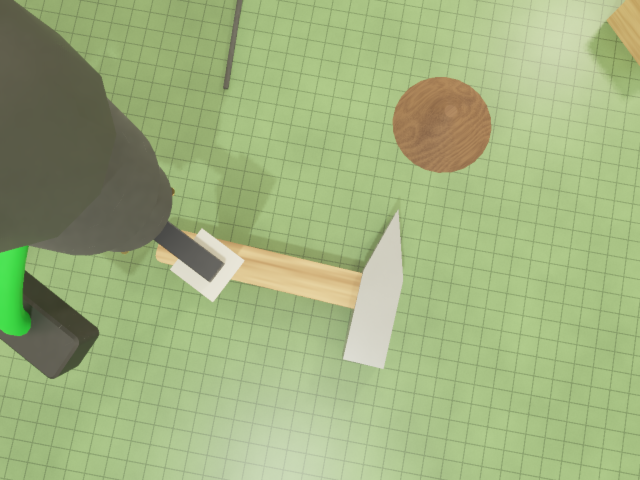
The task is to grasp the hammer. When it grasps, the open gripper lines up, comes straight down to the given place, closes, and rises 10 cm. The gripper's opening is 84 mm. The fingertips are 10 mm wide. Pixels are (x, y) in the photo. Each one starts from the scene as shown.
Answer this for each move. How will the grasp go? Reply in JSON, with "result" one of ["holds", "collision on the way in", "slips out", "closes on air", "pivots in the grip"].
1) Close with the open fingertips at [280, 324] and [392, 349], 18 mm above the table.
{"result": "pivots in the grip"}
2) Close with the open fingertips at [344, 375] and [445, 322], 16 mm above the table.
{"result": "slips out"}
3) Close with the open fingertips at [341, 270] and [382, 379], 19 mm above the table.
{"result": "collision on the way in"}
